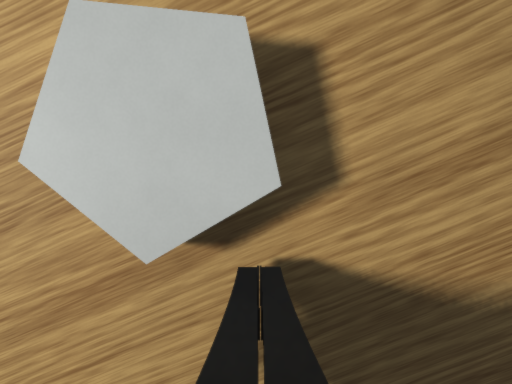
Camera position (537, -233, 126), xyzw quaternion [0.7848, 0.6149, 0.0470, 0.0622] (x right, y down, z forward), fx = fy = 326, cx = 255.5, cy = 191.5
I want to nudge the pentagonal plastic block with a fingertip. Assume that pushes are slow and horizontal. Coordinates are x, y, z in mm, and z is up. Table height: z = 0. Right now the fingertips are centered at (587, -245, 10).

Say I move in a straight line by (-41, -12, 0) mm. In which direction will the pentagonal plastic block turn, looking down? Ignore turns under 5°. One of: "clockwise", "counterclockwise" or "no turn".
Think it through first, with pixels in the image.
The push goes from (259, 279) to (199, 182).
In the image, it goes mostly up.
The center of mass is at (163, 131).
The push's line passes through the center of mass.
Pushing up, through the center of mass, slides it with almost no turn.
Answer: no turn
